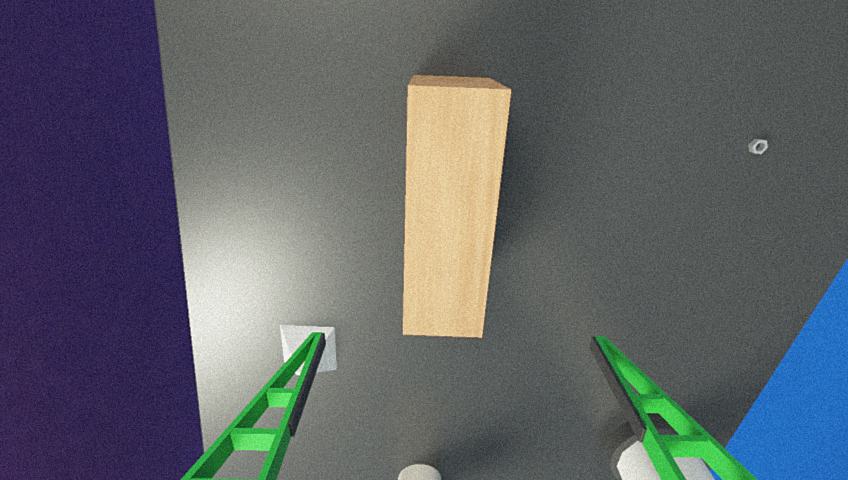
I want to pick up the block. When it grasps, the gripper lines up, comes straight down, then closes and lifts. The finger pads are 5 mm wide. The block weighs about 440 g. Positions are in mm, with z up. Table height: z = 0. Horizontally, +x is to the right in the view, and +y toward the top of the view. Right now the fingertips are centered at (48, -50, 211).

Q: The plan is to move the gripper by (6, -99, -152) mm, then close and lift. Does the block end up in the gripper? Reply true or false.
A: false

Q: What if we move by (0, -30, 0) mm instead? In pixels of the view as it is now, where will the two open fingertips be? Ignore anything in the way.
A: (334, 408) and (575, 412)

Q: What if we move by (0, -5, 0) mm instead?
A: (327, 350) and (587, 354)

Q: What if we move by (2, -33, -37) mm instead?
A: (357, 345) and (550, 348)

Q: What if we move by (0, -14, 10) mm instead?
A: (322, 397) and (594, 401)

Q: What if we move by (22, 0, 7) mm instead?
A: (393, 354) and (673, 358)

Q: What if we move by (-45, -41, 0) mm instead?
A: (208, 431) and (441, 435)

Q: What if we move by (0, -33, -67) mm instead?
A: (363, 306) and (531, 308)
